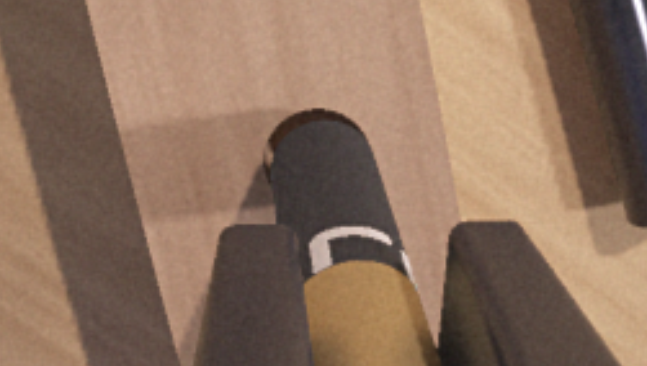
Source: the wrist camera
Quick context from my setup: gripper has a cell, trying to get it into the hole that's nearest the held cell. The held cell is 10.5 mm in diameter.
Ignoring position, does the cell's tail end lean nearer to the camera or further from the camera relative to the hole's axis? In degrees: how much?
Further, 7°

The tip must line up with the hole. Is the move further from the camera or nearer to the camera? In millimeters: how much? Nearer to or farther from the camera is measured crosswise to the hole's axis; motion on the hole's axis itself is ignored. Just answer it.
Further, 1 mm

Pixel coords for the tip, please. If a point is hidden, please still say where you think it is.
(322, 167)

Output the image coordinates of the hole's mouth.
(317, 161)

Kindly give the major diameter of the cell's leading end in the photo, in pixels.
101 px

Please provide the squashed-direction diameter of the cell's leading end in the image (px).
91 px

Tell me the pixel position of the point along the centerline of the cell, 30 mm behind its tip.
(357, 329)

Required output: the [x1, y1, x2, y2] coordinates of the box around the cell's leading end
[272, 121, 372, 212]

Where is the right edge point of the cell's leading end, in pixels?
(372, 164)

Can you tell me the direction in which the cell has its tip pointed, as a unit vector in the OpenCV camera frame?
[0.00, -0.27, 0.96]

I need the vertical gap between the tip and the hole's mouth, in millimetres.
4 mm

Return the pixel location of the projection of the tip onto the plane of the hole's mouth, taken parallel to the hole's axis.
(322, 155)

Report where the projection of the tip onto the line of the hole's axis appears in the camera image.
(317, 173)

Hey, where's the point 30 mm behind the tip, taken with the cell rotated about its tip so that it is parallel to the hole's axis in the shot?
(326, 290)
